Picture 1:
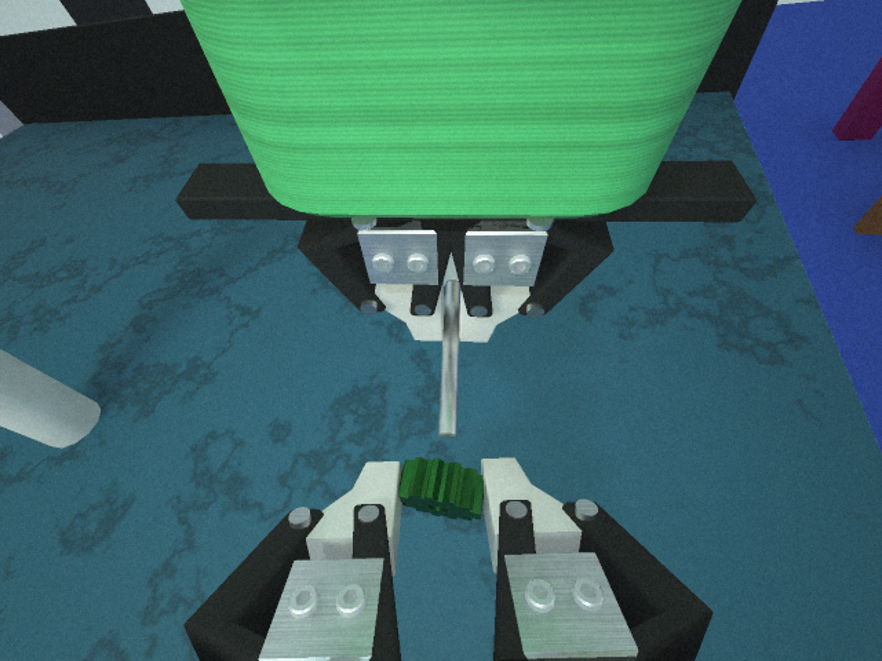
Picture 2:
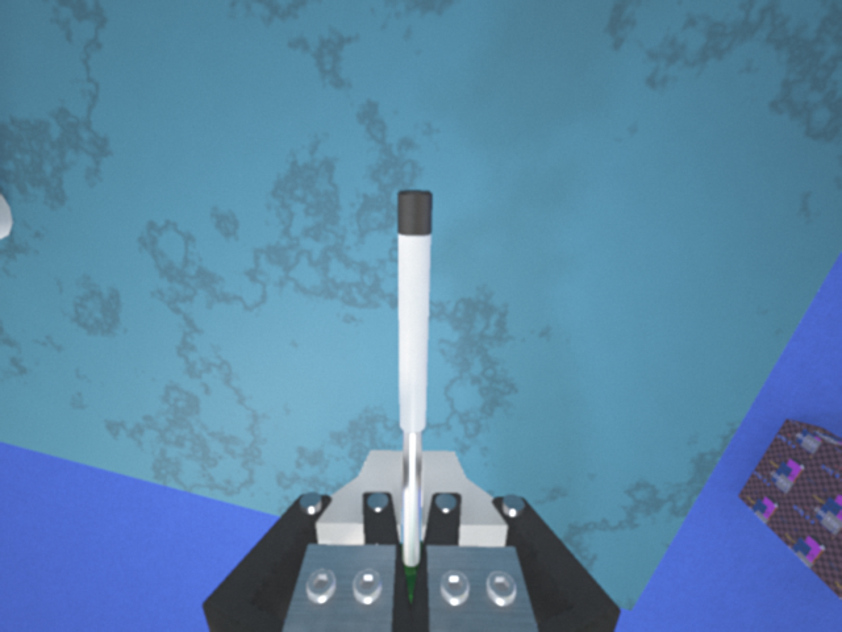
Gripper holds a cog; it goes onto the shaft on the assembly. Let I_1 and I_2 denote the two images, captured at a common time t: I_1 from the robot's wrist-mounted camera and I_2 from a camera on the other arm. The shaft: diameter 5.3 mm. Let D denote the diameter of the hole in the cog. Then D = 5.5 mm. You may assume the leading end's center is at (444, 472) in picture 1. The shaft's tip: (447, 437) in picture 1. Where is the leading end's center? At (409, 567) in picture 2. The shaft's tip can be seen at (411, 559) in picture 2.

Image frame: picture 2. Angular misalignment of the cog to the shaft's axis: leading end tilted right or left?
Right

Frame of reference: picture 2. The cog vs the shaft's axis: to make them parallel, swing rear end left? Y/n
No

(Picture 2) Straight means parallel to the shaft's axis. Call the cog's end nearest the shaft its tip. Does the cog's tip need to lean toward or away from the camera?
It needs to lean toward the camera.

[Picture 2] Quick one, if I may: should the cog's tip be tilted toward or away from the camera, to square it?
Toward

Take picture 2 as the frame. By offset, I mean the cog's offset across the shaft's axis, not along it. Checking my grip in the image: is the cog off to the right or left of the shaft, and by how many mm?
Left, 0.6 mm

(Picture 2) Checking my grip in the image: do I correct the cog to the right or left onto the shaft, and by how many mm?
Right, 0.6 mm

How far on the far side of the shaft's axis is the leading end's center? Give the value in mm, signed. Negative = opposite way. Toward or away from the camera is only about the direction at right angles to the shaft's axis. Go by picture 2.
2.9

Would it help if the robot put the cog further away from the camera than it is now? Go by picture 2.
No
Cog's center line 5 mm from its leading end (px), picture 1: (440, 491)
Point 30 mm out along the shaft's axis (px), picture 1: (443, 563)
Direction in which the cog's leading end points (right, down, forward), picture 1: [0.20, -0.81, 0.55]
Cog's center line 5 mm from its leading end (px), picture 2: (407, 577)
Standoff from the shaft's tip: 8.7 mm
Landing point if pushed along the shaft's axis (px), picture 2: (409, 550)
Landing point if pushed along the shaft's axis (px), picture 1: (445, 440)

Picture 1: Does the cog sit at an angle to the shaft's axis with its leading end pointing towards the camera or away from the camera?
Away
